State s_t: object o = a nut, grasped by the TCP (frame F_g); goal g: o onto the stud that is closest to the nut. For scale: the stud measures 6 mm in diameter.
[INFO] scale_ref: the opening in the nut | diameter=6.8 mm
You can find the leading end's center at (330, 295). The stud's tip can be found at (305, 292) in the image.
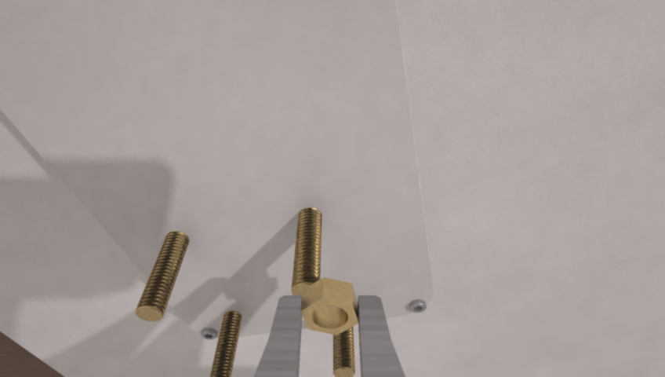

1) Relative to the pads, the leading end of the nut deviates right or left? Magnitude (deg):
1° right
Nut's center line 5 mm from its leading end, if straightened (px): (330, 318)
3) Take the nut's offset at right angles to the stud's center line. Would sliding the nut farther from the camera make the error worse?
No
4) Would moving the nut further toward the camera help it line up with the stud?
No
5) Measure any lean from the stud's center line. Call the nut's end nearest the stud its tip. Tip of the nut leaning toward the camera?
No
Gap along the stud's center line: 3 mm
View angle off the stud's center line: 55°
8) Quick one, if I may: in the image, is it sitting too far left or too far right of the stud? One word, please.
right
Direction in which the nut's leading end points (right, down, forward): [0.02, -0.59, 0.81]
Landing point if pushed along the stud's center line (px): (330, 283)
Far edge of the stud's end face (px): (305, 300)
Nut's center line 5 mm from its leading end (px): (329, 316)
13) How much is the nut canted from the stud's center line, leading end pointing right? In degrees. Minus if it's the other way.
2
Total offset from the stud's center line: 6 mm
